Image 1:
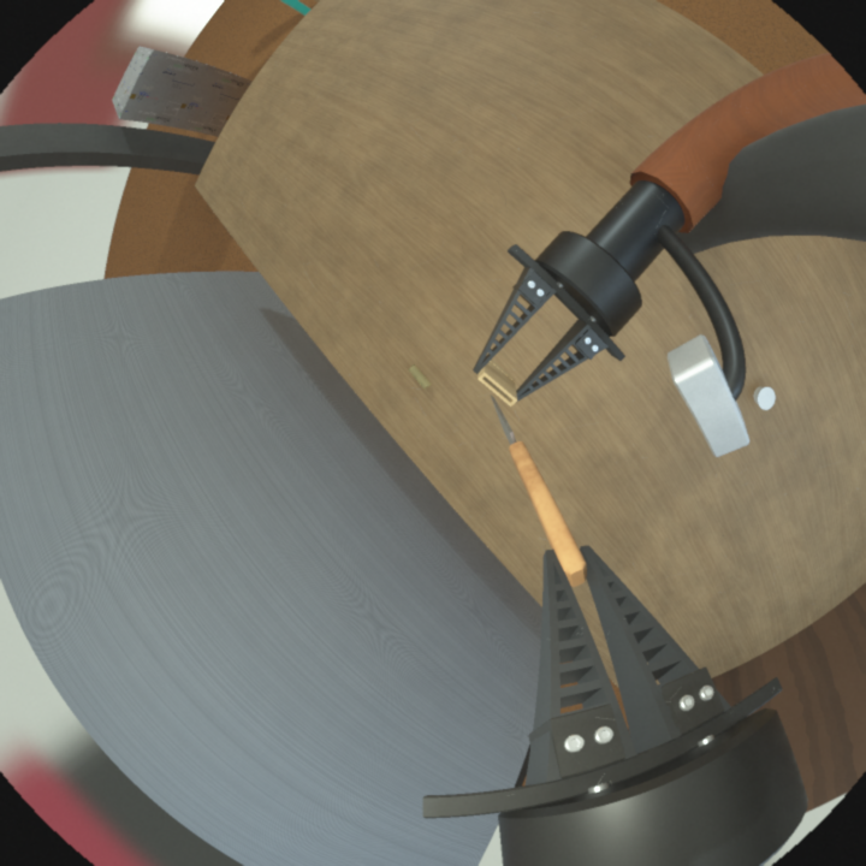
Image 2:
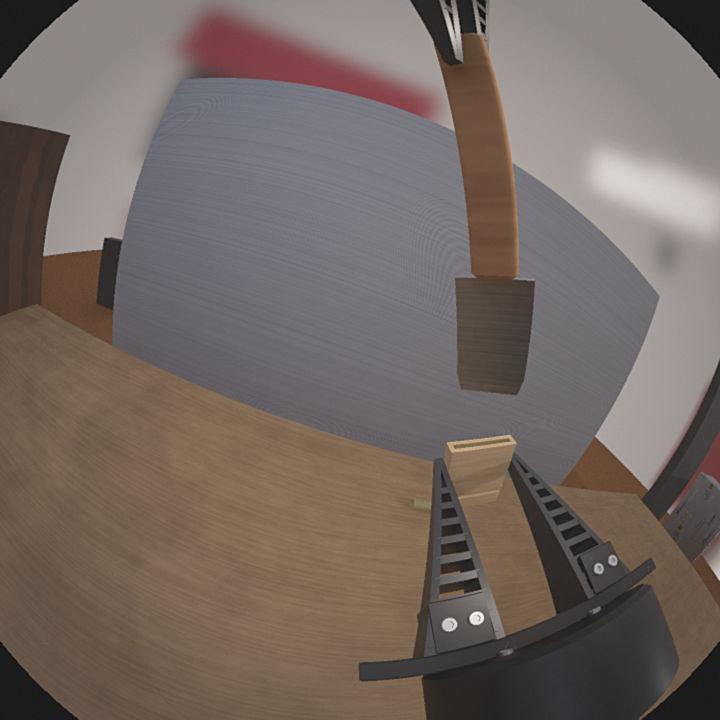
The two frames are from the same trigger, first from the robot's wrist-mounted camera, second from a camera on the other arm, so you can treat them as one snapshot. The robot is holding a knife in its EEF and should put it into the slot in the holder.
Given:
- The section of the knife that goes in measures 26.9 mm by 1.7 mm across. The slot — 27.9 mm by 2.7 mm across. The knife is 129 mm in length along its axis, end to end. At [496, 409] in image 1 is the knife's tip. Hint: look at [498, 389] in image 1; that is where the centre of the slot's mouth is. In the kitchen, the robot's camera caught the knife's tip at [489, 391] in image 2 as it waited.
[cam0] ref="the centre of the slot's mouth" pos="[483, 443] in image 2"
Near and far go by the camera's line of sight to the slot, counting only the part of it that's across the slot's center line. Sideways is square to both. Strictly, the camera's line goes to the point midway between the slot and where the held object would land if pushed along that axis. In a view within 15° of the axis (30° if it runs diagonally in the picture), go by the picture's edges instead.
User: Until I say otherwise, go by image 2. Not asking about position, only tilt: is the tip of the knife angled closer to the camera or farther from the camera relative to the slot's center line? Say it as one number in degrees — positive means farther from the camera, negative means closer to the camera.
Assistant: 14
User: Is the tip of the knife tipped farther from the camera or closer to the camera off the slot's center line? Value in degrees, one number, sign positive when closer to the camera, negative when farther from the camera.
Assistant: -14
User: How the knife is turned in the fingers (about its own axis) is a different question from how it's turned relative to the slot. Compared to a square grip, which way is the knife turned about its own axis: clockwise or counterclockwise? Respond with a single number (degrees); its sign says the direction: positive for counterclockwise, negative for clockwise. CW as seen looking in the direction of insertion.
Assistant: 24
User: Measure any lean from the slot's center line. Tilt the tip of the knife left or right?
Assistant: Left
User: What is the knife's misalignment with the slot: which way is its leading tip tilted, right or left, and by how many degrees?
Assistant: Right, 3 degrees
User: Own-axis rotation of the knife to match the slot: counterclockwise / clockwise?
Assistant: counterclockwise
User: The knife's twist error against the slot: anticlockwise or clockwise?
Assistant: The twist error is clockwise.
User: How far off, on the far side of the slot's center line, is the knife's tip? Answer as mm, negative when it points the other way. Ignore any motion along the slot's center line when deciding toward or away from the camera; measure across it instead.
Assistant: 2.1
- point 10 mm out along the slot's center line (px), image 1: [498, 396]
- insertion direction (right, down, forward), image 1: [0.15, -0.55, 0.82]
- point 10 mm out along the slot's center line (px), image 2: [487, 424]
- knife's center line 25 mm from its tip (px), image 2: [493, 336]
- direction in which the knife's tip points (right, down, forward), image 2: [0.18, 0.84, 0.51]
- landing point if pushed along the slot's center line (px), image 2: [478, 439]
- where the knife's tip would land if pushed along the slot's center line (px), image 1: [496, 393]
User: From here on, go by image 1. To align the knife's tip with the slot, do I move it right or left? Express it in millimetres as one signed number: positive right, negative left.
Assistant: 1.5
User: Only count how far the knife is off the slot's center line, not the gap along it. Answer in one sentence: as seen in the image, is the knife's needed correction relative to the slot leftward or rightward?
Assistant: Its needed correction is rightward.
